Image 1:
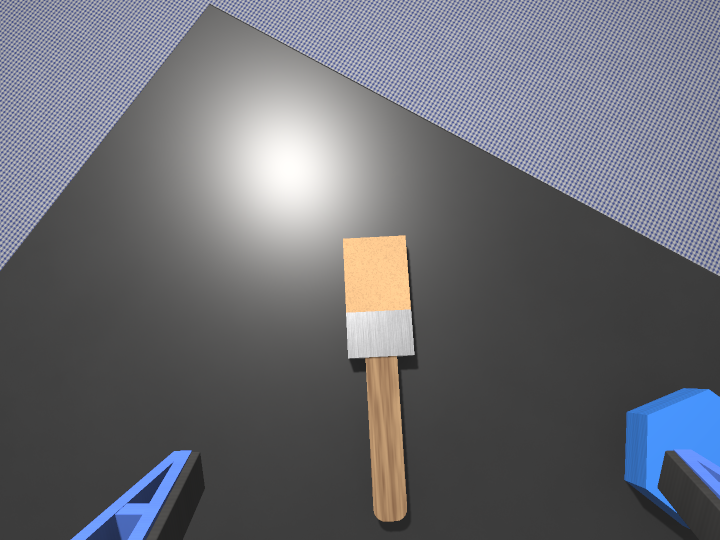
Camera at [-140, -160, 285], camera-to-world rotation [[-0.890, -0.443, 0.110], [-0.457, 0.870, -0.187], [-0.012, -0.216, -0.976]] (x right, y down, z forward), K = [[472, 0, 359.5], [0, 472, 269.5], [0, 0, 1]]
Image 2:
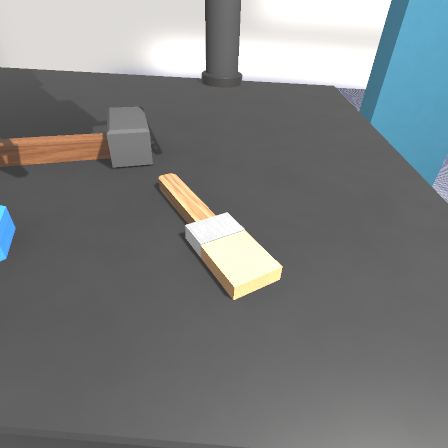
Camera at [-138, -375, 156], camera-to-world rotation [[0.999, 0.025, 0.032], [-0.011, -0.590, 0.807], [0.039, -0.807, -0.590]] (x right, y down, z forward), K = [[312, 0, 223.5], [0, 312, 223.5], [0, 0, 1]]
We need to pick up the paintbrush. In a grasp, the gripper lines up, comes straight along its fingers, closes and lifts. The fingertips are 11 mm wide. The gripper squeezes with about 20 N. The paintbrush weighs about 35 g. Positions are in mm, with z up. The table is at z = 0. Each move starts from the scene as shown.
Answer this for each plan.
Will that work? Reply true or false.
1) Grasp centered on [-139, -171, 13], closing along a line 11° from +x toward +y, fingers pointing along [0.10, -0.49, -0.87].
false
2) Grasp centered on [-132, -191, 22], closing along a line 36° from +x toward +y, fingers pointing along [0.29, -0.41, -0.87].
false
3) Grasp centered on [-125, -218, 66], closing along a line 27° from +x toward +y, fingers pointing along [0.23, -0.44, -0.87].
false
